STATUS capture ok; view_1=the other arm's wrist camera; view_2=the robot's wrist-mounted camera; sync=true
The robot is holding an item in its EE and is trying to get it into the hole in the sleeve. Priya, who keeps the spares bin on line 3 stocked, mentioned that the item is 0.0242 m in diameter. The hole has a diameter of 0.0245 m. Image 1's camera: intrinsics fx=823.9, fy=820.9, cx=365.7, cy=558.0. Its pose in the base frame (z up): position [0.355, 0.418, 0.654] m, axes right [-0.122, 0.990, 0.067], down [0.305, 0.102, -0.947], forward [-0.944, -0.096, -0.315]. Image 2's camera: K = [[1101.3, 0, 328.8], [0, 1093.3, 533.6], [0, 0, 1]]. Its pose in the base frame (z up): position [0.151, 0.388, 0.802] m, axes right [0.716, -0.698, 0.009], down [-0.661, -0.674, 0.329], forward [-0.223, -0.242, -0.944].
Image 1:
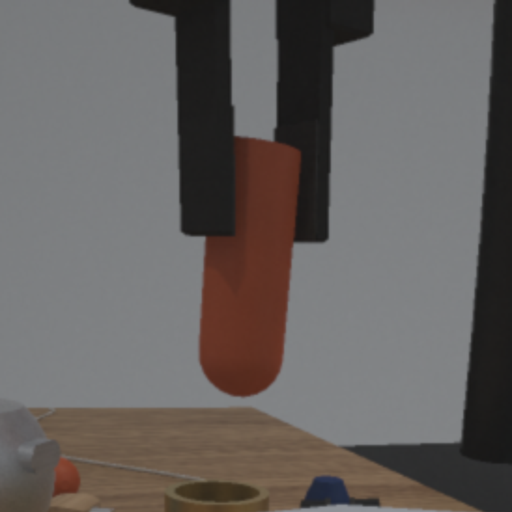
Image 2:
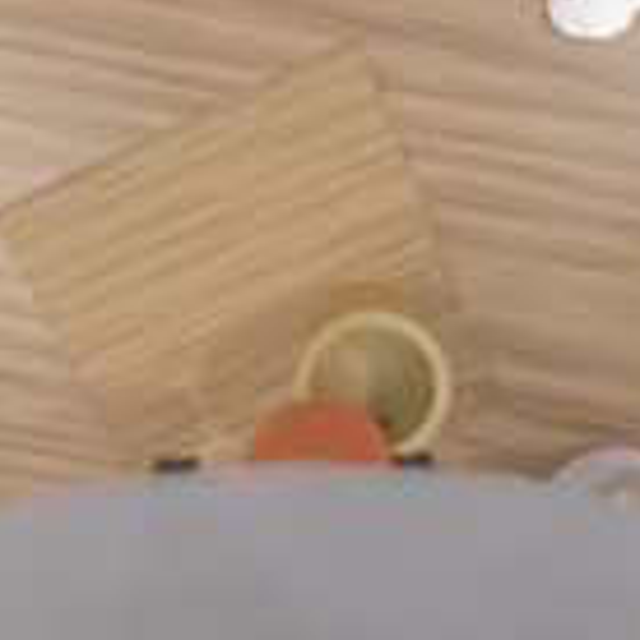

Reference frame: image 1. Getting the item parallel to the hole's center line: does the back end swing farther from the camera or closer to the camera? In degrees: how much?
Closer, 2°

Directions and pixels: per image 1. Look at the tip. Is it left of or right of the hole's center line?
Right

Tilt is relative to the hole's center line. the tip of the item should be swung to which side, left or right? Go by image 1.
right

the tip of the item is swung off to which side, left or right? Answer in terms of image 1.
left

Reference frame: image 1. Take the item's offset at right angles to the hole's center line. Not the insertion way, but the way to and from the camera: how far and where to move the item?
9.5 mm closer to the camera

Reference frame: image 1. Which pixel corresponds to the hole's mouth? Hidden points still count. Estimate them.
(217, 491)

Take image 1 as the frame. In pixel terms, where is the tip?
(238, 395)

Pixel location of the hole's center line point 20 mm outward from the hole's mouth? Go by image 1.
(218, 423)

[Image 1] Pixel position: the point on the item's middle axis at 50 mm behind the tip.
(251, 213)

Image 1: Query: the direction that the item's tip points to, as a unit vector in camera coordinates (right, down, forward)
[-0.12, 0.95, 0.28]

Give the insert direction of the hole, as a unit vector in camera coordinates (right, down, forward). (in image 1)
[-0.07, 0.95, 0.31]

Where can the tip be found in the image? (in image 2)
(323, 453)

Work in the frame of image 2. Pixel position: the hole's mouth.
(372, 390)

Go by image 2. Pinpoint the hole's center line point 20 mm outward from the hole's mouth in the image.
(377, 413)

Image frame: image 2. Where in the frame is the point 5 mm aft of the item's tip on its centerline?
(321, 461)

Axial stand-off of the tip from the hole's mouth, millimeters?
26.6 mm

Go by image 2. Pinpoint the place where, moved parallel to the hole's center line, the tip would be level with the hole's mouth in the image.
(322, 417)

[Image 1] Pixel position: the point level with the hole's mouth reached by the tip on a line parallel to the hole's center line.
(236, 484)
